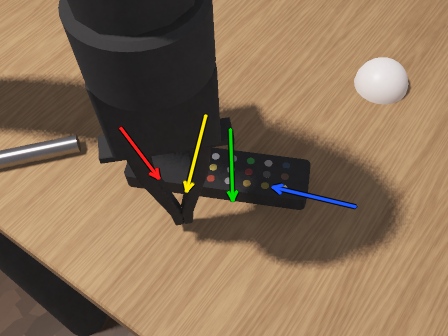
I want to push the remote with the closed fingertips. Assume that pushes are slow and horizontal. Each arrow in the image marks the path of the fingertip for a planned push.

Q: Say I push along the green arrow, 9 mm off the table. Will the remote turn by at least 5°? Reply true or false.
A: true

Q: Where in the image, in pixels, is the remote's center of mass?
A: (218, 173)

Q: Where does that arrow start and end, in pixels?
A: From (230, 129) to (232, 200)
